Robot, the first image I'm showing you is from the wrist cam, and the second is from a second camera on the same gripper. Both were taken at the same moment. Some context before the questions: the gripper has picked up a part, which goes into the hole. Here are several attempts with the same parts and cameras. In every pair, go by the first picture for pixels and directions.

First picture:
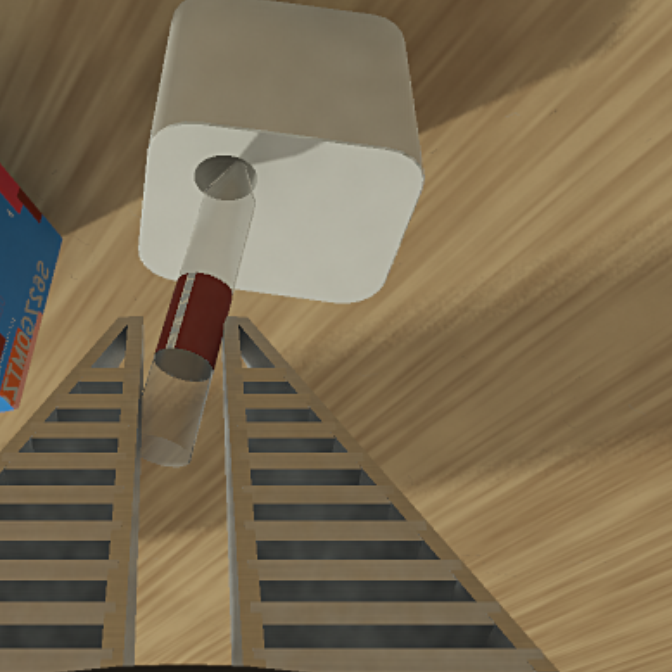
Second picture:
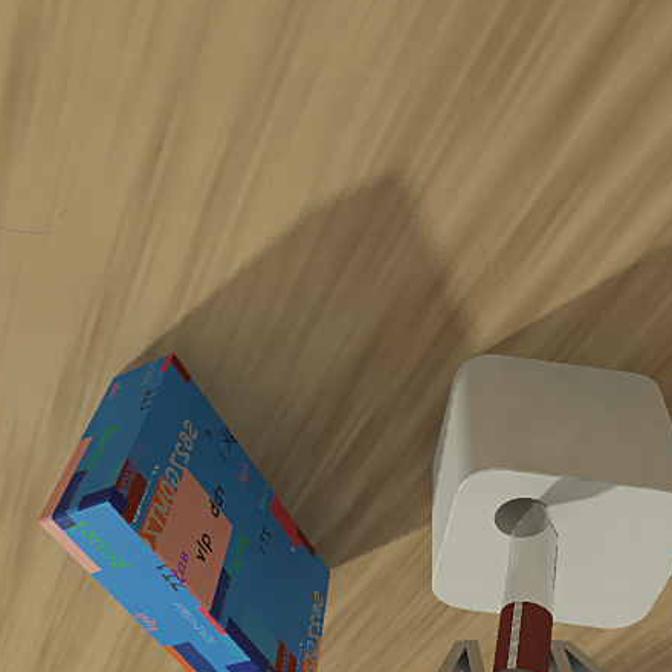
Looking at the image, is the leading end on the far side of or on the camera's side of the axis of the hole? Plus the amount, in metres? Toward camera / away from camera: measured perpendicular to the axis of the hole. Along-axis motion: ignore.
camera's side, 0.0042 m

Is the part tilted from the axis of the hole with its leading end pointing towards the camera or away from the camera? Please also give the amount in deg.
towards, 5°

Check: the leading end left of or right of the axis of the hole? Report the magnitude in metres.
right, 0.0024 m

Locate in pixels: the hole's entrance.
x=225, y=178

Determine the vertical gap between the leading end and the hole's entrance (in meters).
0.0005 m

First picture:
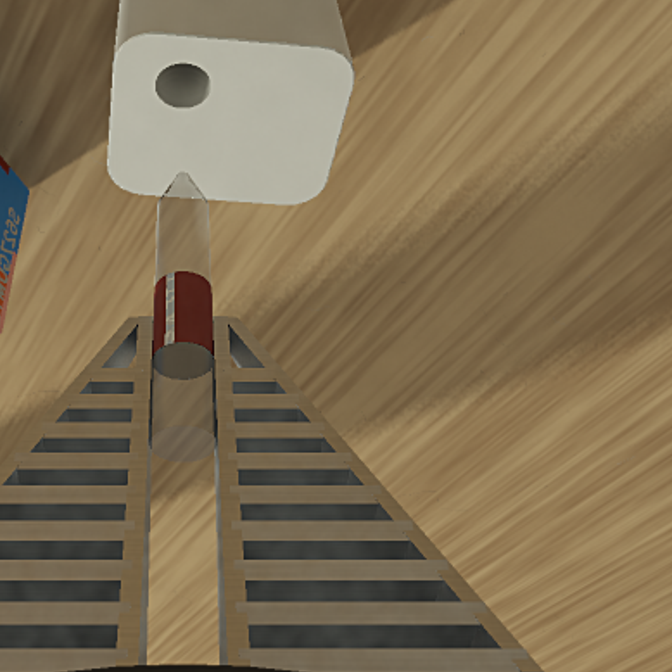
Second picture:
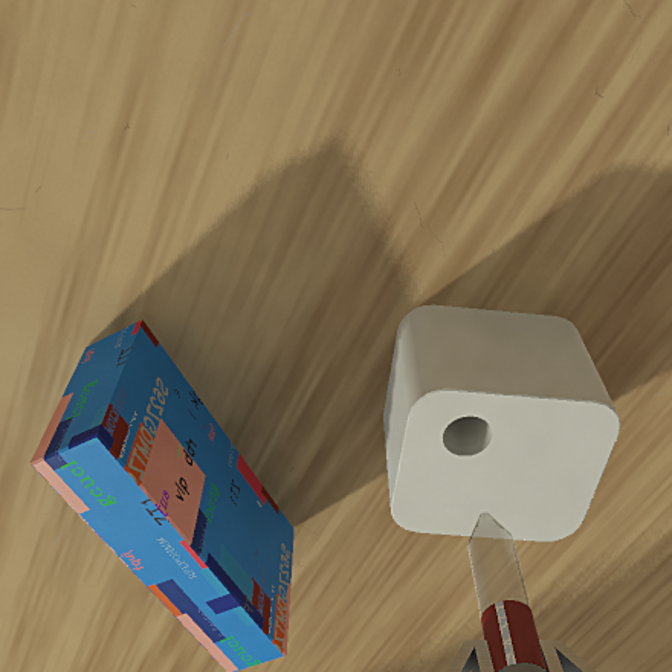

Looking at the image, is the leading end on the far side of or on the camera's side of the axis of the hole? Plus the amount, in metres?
0.0000 m

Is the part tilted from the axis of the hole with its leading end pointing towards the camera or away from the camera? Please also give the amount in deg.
0°

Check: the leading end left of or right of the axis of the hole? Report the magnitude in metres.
0.0000 m

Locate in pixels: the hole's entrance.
x=183, y=86

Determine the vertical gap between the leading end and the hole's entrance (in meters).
0.0294 m

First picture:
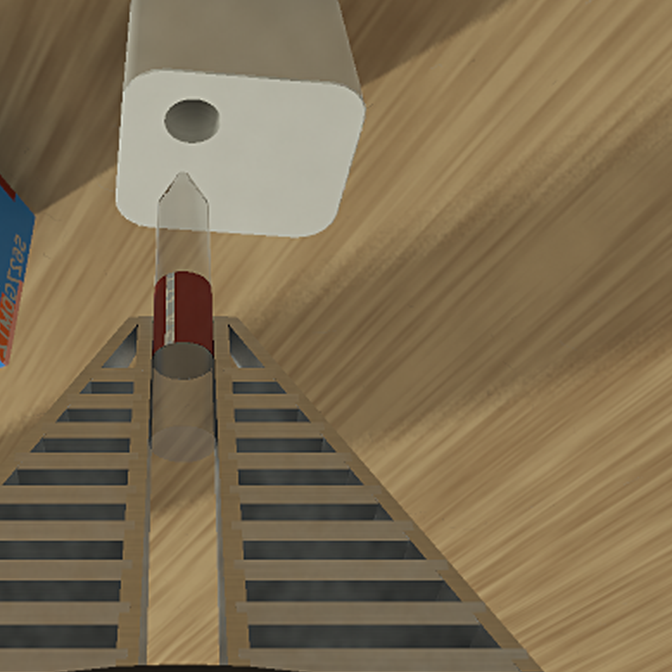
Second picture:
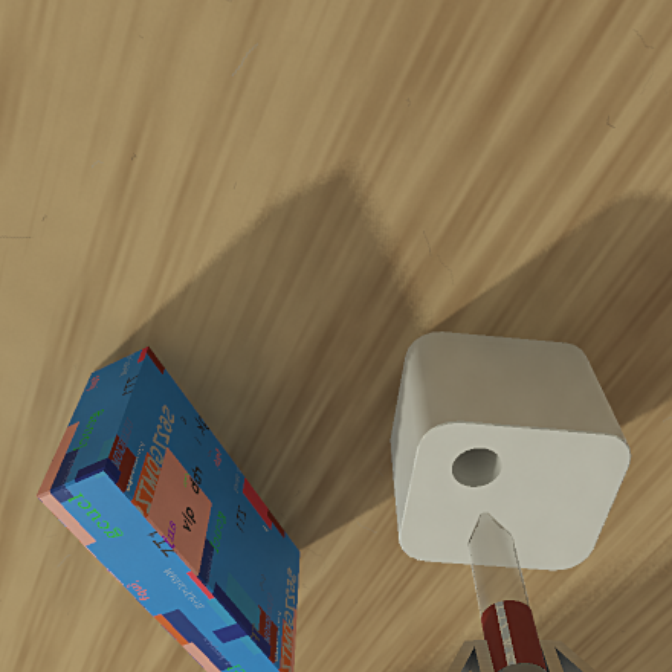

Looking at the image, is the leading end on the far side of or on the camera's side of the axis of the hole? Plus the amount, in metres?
camera's side, 0.0050 m

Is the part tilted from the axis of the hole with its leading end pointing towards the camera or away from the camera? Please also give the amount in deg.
0°

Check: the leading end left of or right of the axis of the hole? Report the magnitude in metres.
left, 0.0020 m

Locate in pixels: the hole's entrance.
x=192, y=121

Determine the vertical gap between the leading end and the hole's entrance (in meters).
0.0232 m

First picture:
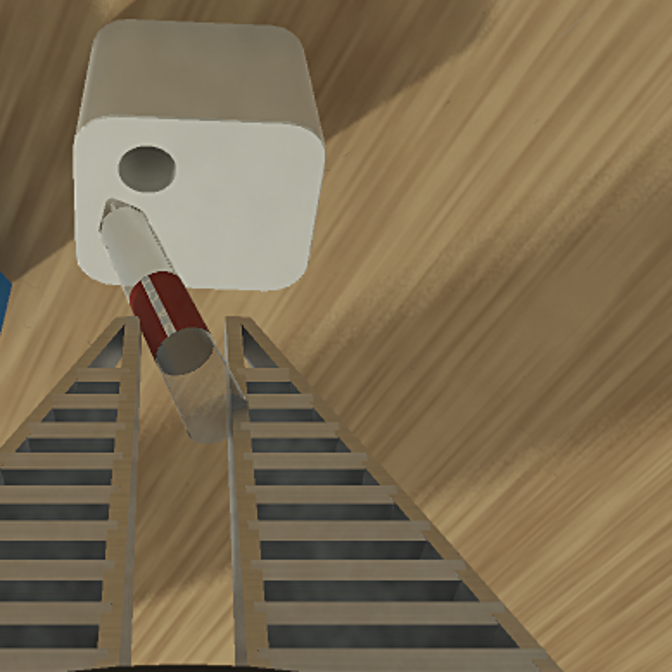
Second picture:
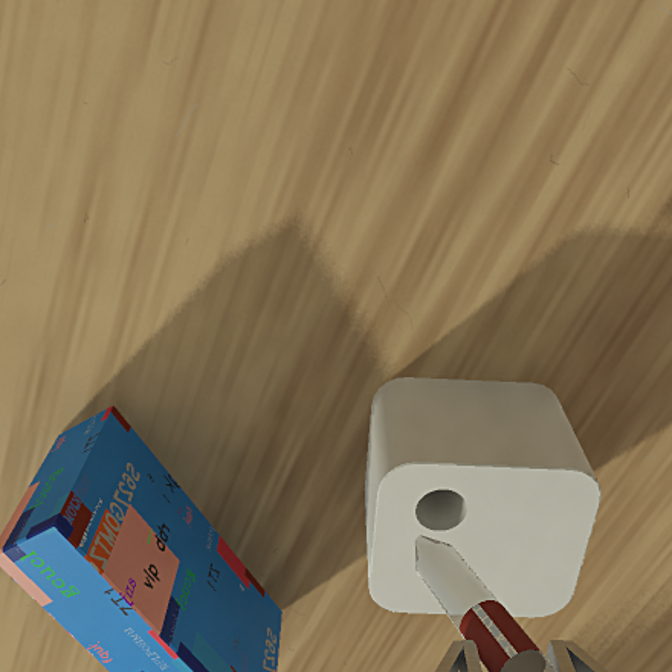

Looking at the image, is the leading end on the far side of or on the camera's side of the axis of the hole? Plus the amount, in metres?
camera's side, 0.0016 m

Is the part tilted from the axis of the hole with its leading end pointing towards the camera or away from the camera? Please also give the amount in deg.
away, 6°

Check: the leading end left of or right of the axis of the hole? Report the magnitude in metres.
left, 0.0066 m

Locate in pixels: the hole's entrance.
x=147, y=169

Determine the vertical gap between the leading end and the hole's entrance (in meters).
0.0142 m

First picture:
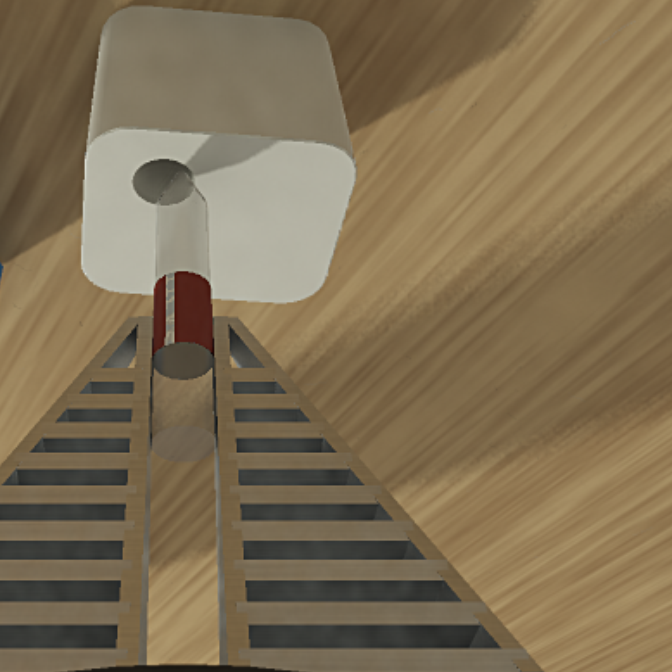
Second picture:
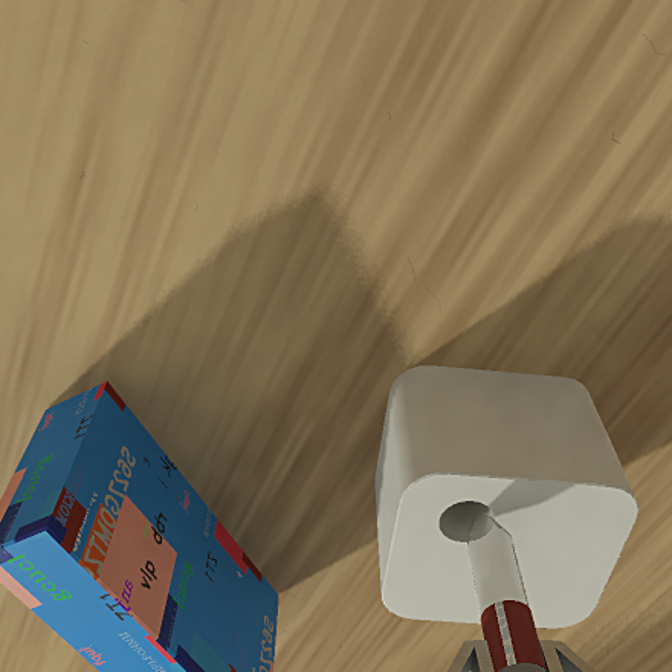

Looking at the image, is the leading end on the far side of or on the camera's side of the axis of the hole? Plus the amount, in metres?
camera's side, 0.0019 m

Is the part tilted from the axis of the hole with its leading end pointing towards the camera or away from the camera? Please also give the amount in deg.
0°

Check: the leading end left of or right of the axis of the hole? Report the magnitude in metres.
right, 0.0034 m

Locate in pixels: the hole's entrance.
x=163, y=182

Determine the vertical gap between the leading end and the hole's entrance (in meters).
0.0002 m
